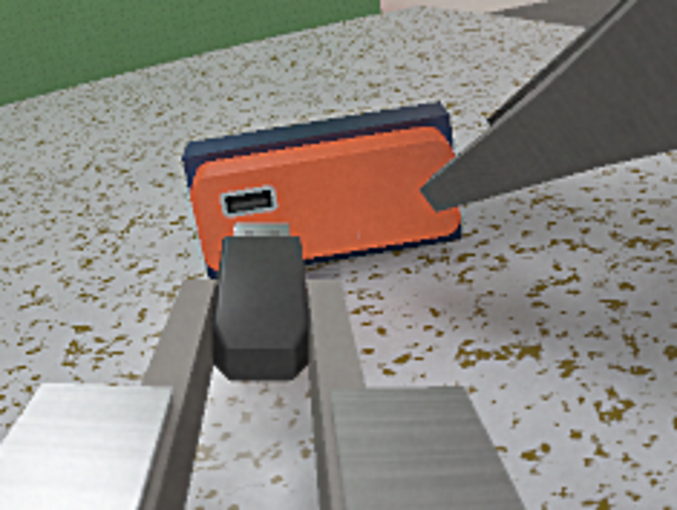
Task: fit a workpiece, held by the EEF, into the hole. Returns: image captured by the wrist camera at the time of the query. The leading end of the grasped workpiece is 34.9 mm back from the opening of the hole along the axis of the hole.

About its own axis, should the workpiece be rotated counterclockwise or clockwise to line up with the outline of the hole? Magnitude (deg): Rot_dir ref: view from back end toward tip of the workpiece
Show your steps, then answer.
Across its tip, its midline runs from (235, 232) to (289, 232)
Matched to the hole, that would run from (235, 236) to (289, 227)
So it's rolled about 10° clockwise
Answer: Counterclockwise, 10 degrees
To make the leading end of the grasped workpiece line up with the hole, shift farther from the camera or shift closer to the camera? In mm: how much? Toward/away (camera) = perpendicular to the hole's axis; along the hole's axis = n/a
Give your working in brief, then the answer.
Tip at (262, 232), hole at (248, 201)
Gap along the axis ≈ 34.9 mm
Pushed straight in, it lands at (264, 179)
Its miss has a component of 23.1 px closer to the camera
Scale that way ≈ 3.58 px/mm
Offset = 23.1 / 3.58 = 6.5 mm
Answer: Farther, 6.5 mm
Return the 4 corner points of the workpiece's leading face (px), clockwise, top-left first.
(234, 222), (289, 222), (289, 241), (235, 241)
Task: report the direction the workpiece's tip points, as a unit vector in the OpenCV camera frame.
[-0.01, -0.34, 0.94]
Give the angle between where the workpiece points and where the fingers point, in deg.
10 degrees
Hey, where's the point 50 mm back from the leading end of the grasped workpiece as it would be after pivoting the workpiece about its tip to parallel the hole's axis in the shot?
(256, 352)
